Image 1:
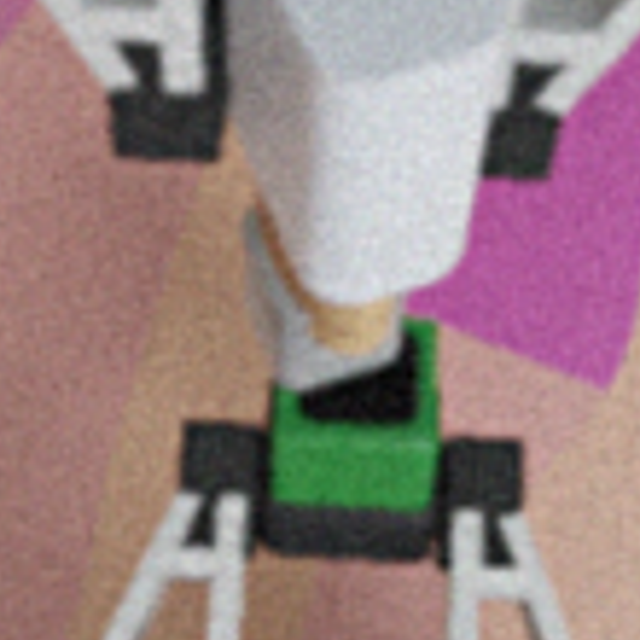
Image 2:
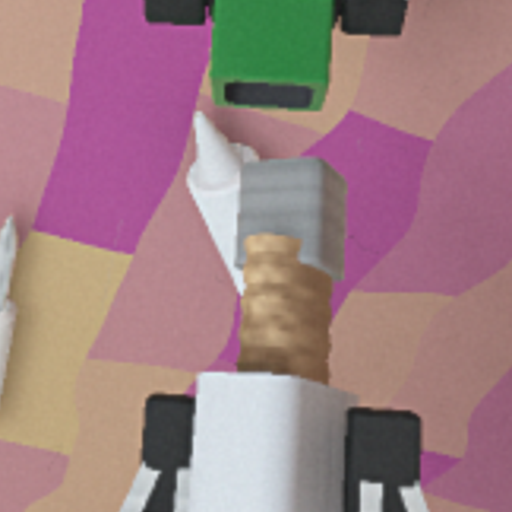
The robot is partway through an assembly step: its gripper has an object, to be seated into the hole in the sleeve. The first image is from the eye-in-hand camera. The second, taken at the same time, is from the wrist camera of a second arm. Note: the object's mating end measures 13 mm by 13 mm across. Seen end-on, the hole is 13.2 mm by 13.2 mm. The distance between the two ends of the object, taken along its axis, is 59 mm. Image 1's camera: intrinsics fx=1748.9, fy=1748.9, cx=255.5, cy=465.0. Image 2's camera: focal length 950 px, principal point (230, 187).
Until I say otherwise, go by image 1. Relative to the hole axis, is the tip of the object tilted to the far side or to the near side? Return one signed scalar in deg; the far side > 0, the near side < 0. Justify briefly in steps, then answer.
If it were straight, the object would be seen about 37° from end-on
It's seen about 30° from end-on
Its back end leans 37 - 30 = 7° to the near side, so its tip points to the far side
Answer: 7
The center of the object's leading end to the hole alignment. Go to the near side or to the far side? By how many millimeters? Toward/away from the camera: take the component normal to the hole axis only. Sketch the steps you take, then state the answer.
Image 1: tip at (320, 325), hole at (359, 374)
Image 2: tip at (294, 172), hole at (268, 95)
Let g be the gap along the axis, d the offset away from image 1's camera, and s the offset to the right in image 1
s ≈ -4.4 mm
In image 1 it looks 4.6 mm out along the axis: 0.58 g + 0.82 d + 0.02 s = 4.6
In image 2 it looks 10.7 mm out along the axis: 0.97 g + 0.26 d - 0.01 s = 10.7
Solving: g = 11.7 mm, d = -2.5 mm
Answer: far side, 2.5 mm
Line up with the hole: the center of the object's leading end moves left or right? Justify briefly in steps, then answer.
Tip at (320, 325), hole at (359, 374)
Gap along the axis ≈ 11.7 mm
Pushed straight in, it lands at (316, 391)
Its miss has a component of 41.7 px left
Scale that way ≈ 9.43 px/mm
Offset = 41.7 / 9.43 = 4.4 mm
Answer: right
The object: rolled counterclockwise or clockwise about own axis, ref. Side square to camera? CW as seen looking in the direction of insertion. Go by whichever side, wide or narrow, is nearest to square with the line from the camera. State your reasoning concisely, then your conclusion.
Across its tip, its midline runs from (262, 343) to (377, 307)
Square to the camera, that would run from (258, 321) to (381, 328)
So it's rolled about 24° counterclockwise
Answer: counterclockwise
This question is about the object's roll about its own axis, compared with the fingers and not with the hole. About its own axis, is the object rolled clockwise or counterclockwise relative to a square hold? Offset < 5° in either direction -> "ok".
counterclockwise
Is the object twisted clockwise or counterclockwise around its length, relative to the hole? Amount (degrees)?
counterclockwise, 24°
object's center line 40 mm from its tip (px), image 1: (335, 72)
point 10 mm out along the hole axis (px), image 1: (364, 318)
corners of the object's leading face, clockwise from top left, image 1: (241, 293), (354, 258), (400, 357), (283, 395)
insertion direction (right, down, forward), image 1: [0.00, 0.53, 0.85]
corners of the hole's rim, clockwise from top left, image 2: (222, 80), (315, 86), (310, 109), (225, 104)
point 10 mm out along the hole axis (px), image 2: (264, 161)
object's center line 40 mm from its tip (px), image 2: (279, 461)
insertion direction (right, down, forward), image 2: [0.07, -0.98, 0.16]
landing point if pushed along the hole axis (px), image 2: (299, 92)
